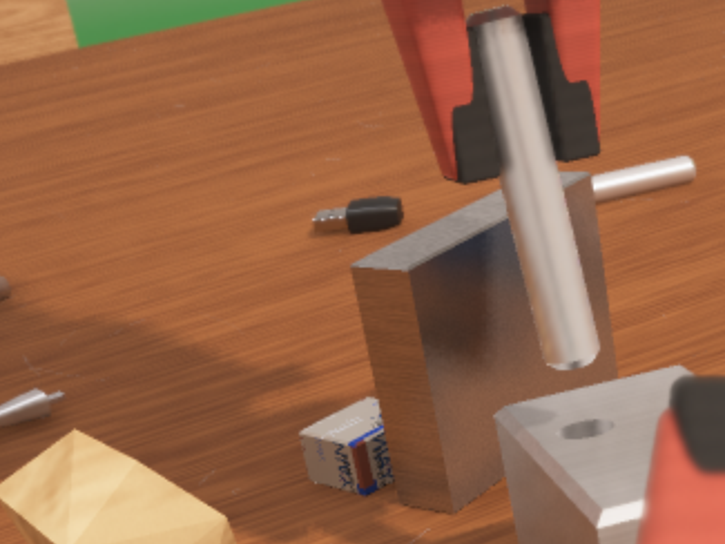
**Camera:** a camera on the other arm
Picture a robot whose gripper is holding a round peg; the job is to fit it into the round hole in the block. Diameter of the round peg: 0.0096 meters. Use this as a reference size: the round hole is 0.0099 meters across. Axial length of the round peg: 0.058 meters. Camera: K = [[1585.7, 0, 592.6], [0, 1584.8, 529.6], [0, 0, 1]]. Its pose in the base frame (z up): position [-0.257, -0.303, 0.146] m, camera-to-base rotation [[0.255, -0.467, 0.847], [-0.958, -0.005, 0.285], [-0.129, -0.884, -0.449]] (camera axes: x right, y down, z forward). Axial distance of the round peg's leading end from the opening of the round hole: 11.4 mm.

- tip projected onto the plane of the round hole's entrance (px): x=585, y=429

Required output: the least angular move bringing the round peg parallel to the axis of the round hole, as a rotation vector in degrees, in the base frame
[4, 0, 0]
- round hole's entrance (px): x=585, y=429

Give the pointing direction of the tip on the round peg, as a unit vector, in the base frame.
[-0.08, -0.13, -0.99]
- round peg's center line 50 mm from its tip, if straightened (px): x=522, y=55
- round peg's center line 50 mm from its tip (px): x=500, y=59

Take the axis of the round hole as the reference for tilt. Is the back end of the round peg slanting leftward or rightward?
It slants leftward.
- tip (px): x=574, y=364
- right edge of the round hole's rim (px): x=614, y=424

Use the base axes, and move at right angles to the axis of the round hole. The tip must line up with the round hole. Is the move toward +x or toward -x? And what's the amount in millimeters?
0.0 mm
